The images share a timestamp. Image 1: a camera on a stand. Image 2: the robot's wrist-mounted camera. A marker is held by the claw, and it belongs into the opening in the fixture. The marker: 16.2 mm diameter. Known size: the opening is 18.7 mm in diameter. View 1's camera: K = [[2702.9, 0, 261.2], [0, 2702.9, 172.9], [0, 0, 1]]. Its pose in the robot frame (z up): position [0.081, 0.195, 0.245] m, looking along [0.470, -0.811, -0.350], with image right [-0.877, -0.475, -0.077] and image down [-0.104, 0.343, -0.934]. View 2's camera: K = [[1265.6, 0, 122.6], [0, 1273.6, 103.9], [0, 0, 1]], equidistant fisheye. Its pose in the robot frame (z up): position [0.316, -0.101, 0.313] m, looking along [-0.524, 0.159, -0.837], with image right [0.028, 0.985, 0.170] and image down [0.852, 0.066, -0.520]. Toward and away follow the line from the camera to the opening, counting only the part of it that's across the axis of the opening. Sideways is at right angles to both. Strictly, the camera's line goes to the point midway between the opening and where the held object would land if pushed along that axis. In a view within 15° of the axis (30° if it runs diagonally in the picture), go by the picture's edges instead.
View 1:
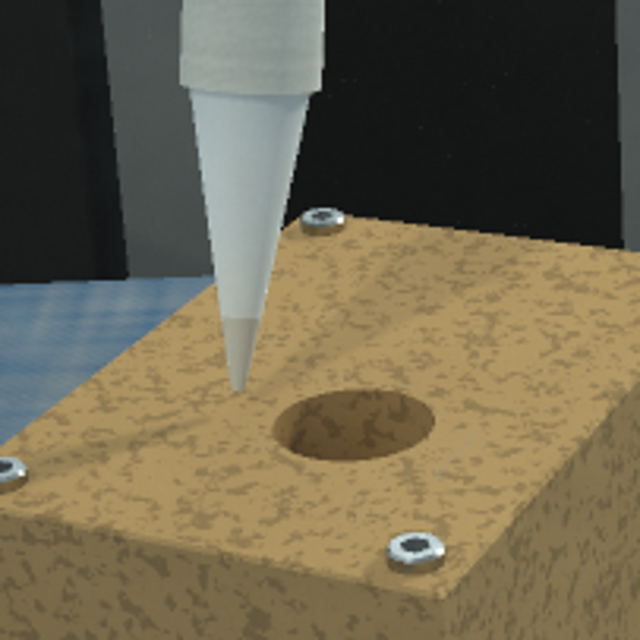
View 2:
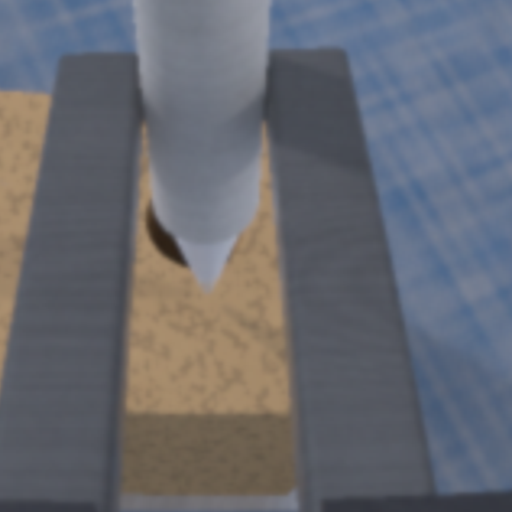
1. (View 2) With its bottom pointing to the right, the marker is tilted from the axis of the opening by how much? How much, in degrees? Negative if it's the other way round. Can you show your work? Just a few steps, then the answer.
Bottom at (207, 289)
50 mm back along its center line: (204, 149)
If it were straight, that would be at (286, 150)
The difference has a component of 72.8 px to the left
At about 7.01 px/mm, that's 72.8 / 7.01 = 10.4 mm
Its back end leans asin(10.4 / 50) = 12° that way, so its bottom points to the right
=> +12
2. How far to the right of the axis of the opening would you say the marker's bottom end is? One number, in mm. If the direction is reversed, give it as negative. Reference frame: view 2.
+7.6
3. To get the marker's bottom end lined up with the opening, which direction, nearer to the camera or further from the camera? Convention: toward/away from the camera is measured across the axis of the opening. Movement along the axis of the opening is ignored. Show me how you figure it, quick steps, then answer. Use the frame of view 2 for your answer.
View 2: bottom at (207, 289), opening at (194, 223)
View 1: bottom at (238, 389), opening at (353, 424)
Let g be the gap along the axis, d the offset away from view 2's camera, and s the offset to the right in view 2
s ≈ 7.6 mm
In view 2 it looks -9.6 mm out along the axis: 0.49 g + 0.87 d - 0.03 s = -9.6
In view 1 it looks 4.9 mm out along the axis: 0.9 g - 0.37 d - 0.24 s = 4.9
Solving: g = 2.5 mm, d = -12.2 mm
=> further
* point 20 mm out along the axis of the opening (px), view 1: (341, 262)
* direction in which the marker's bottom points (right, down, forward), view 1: [-0.04, 0.99, 0.15]
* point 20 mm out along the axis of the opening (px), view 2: (220, 170)
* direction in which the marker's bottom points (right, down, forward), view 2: [0.07, 0.53, 0.85]
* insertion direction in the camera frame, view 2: [-0.17, 0.52, 0.84]
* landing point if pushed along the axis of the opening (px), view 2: (203, 295)
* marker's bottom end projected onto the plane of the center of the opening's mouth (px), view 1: (239, 409)
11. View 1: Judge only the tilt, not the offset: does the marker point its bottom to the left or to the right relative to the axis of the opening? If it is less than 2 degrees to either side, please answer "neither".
left
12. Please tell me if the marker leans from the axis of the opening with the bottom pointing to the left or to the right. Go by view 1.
left
